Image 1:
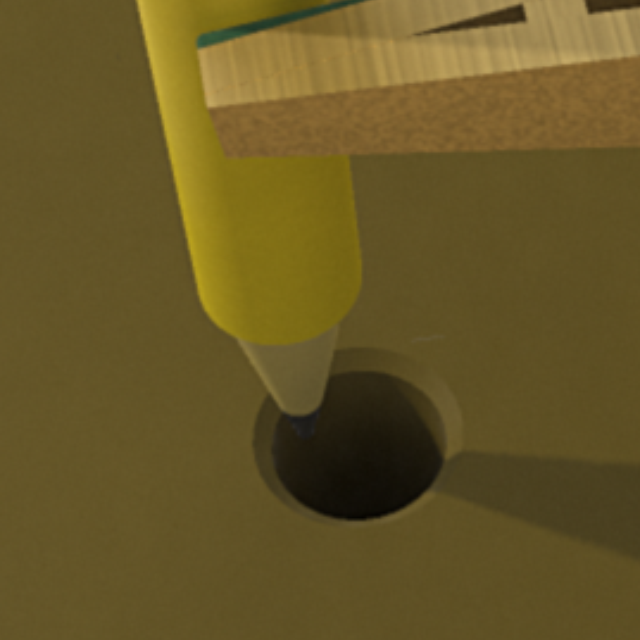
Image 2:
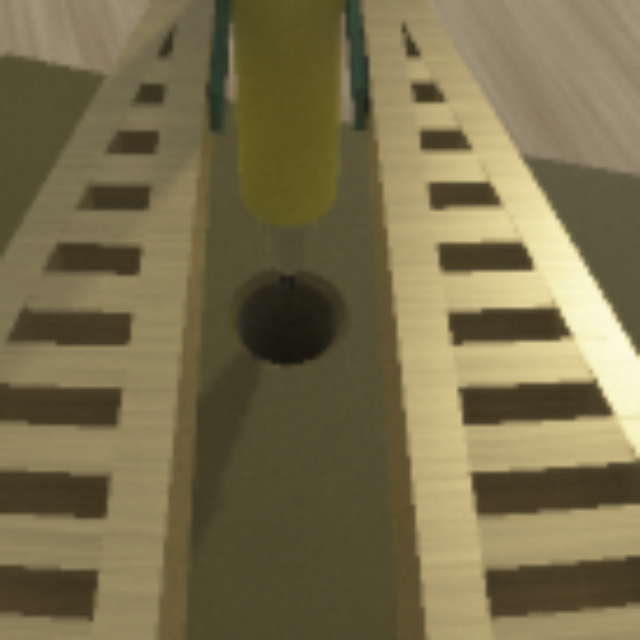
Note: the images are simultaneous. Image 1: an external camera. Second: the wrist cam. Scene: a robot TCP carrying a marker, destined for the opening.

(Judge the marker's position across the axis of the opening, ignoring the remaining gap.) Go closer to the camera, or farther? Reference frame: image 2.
Closer.
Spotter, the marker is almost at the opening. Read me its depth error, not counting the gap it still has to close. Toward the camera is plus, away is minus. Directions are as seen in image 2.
-4.0 mm
